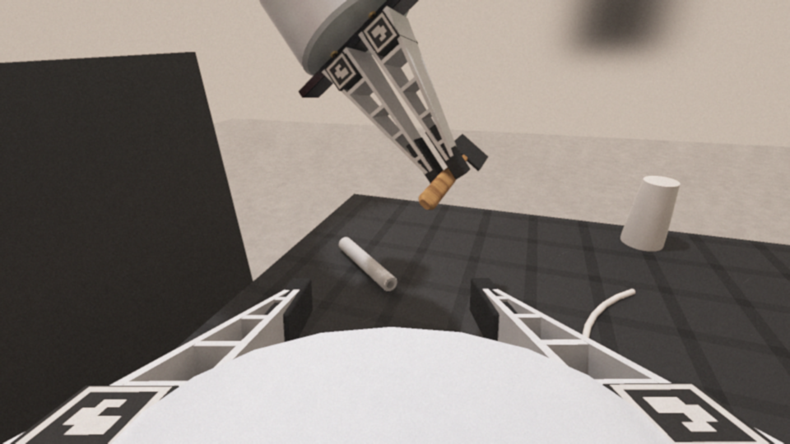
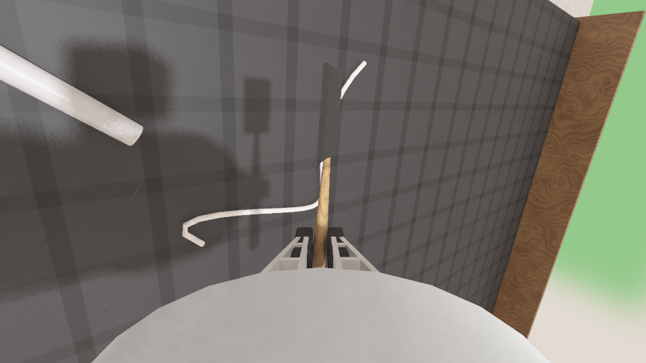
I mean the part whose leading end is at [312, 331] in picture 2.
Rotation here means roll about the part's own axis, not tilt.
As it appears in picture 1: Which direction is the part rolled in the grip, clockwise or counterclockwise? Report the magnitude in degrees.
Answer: 15° counterclockwise
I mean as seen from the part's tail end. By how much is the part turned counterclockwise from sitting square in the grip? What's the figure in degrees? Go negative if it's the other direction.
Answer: -15
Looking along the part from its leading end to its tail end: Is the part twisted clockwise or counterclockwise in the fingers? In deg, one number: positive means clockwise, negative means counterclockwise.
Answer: -15
